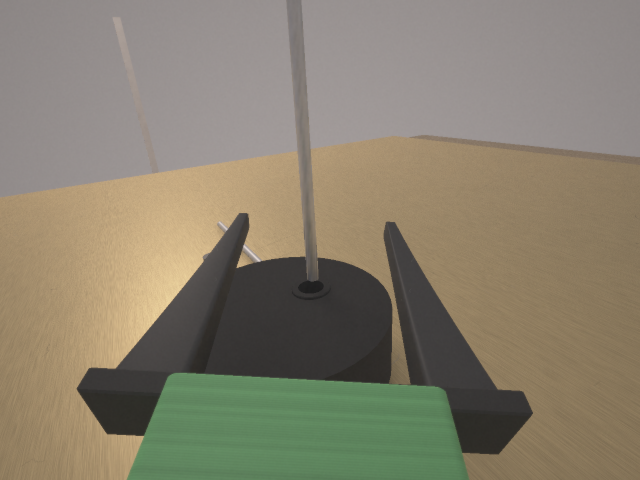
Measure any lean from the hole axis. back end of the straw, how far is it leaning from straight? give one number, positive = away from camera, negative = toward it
+2°

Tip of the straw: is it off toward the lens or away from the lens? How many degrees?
Toward the lens, 2°

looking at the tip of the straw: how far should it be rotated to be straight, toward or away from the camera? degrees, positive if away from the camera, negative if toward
+2°

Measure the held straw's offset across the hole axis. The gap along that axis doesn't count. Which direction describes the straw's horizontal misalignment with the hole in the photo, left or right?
Right
